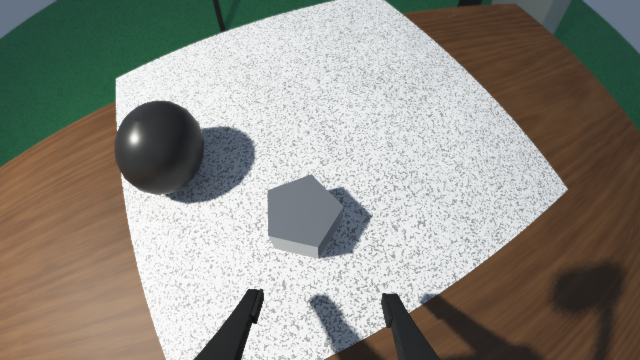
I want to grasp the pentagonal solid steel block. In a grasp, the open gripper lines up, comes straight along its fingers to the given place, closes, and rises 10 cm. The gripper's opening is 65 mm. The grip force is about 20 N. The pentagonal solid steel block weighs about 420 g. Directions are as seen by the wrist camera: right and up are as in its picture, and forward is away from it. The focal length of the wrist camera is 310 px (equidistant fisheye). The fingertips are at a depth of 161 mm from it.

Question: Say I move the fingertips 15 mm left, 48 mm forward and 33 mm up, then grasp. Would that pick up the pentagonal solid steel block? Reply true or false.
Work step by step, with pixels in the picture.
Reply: Open fingertips: (253, 223) and (347, 227)
Their height above the table: 17 mm
Way in: clear.
The fingers overlap it by 22 mm from their tips.
Width at the pads: 44 mm
Once gripped, the pads press on it about 20° from head-on.
Weight: about 420 g
Center of mass: (302, 218)
The pads can hold that.
Answer: true

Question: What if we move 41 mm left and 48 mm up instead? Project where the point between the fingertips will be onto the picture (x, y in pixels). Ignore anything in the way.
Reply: (246, 209)

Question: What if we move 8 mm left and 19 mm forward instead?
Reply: (308, 285)
